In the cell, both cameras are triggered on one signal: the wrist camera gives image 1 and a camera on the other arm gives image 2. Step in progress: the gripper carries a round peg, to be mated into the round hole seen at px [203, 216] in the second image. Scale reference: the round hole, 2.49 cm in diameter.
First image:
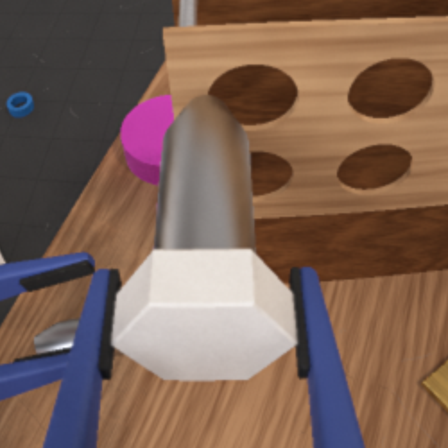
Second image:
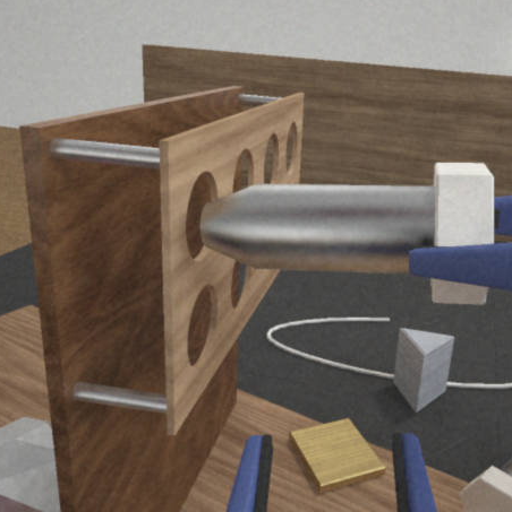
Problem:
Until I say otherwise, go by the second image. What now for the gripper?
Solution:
Swing the round peg's back end 5.0° down in the image, pivoting on its leading end. Move the round peg 2.2 mm up in the image and 12.5 mm away from the camera. Then push it straight in.
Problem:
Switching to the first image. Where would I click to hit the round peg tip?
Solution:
(206, 112)
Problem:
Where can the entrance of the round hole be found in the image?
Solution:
(253, 99)
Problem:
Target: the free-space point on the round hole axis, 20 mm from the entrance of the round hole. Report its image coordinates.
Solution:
(257, 155)
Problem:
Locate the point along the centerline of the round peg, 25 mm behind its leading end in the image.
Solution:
(205, 181)
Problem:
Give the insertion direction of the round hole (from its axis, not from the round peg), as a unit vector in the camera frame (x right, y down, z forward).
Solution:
[-0.01, -0.66, 0.76]
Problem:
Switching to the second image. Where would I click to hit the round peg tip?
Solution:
(208, 225)
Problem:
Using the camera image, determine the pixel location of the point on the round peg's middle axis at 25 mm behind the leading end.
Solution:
(306, 227)
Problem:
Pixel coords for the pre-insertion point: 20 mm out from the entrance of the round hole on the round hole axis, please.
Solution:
(274, 224)
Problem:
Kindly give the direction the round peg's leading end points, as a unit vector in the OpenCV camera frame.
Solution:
[-0.99, -0.03, 0.13]
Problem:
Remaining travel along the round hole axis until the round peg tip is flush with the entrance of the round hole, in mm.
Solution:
6.1 mm
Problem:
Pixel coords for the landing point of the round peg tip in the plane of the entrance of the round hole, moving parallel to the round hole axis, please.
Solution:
(185, 222)
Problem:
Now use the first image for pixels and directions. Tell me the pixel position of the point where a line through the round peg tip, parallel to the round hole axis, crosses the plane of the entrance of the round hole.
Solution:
(206, 96)
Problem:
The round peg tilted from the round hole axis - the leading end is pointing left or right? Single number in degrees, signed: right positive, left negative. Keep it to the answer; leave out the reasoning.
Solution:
0.1
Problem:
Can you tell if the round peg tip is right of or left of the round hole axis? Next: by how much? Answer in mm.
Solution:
12.6 mm left
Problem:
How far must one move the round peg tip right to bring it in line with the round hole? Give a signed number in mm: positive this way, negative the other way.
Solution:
12.6
